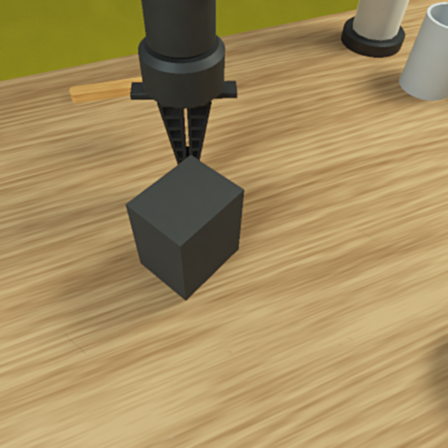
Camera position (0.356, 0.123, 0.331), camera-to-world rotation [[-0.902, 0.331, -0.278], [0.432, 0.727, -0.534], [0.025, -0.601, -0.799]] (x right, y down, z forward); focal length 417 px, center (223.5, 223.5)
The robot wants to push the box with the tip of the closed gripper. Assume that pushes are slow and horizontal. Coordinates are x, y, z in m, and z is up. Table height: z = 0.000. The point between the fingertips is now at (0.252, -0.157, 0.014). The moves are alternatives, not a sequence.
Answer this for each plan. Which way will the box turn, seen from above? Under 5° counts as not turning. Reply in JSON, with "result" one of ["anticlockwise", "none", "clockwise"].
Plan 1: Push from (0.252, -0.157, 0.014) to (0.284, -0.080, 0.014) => {"result": "clockwise"}
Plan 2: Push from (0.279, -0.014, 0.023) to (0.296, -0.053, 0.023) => {"result": "clockwise"}
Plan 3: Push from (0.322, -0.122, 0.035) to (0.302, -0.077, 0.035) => {"result": "anticlockwise"}
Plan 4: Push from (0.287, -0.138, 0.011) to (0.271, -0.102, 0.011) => {"result": "clockwise"}
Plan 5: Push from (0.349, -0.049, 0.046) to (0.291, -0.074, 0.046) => {"result": "none"}
